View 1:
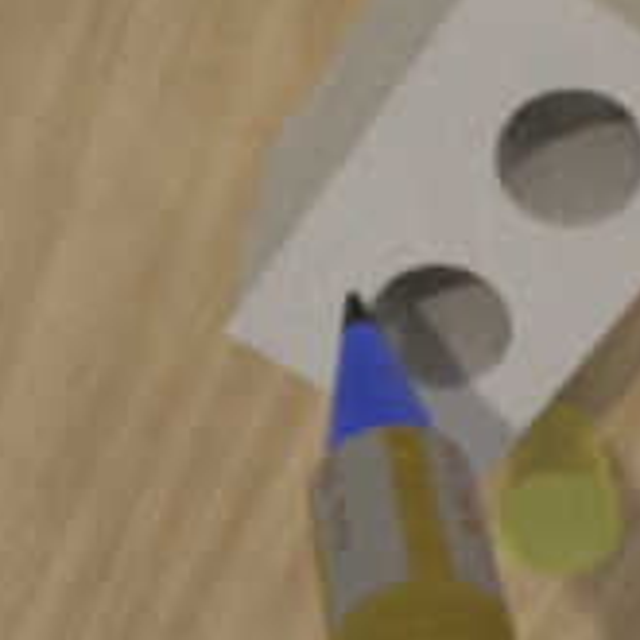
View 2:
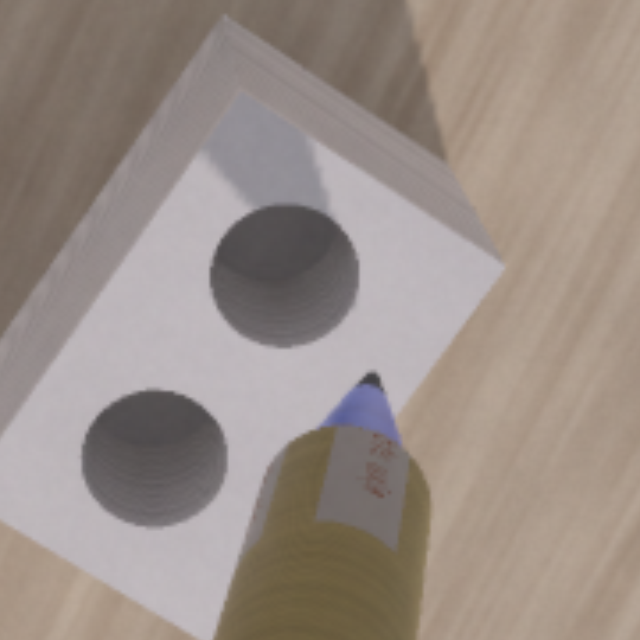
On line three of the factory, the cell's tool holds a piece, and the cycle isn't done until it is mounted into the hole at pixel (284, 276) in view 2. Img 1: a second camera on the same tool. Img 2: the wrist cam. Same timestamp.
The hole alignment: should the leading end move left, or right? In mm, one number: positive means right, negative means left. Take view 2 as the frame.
-6.8

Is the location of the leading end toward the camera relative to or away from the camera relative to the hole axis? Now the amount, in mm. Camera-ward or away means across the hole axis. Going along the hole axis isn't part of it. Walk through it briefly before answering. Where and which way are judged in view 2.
View 2: leading end at (372, 377), hole at (284, 276)
View 1: leading end at (352, 297), hole at (439, 328)
Let g be the gap along the axis, d the offset away from view 2's camera, and s the offset to the right in view 2
s ≈ 6.8 mm
In view 2 it looks 14.1 mm out along the axis: 0.3 g + 0.95 d - 0.04 s = 14.1
In view 1 it looks -2.8 mm out along the axis: 0.51 g - 0.81 d + 0.29 s = -2.8
Solving: g = 9.8 mm, d = 12.0 mm
So: Away, 12.0 mm

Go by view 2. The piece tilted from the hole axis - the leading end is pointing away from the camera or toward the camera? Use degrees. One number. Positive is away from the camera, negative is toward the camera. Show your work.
Leading end at (372, 377)
50 mm back along its center line: (337, 542)
If it were straight, that would be at (426, 548)
The difference has a component of 26.0 px toward the camera
At about 9.39 px/mm, that's 26.0 / 9.39 = 2.8 mm
Its back end leans asin(2.8 / 50) = 3° that way, so its leading end points away from the camera
So: 3

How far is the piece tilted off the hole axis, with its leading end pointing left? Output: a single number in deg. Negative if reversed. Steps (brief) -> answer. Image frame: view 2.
Leading end at (372, 377)
50 mm back along its center line: (337, 542)
If it were straight, that would be at (426, 548)
The difference has a component of 83.8 px left
At about 10.22 px/mm, that's 83.8 / 10.22 = 8.2 mm
Its back end leans asin(8.2 / 50) = 9° that way, so its leading end points right
So: -9
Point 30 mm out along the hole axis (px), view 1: (429, 463)
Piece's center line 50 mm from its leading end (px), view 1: (403, 549)
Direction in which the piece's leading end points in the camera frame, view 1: [-0.17, -0.58, 0.80]
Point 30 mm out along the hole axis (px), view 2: (303, 356)
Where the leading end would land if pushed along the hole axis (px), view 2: (363, 352)
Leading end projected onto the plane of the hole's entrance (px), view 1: (358, 258)

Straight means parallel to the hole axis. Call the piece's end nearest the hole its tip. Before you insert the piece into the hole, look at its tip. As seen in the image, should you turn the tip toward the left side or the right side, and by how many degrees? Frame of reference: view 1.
The right side, 10 degrees
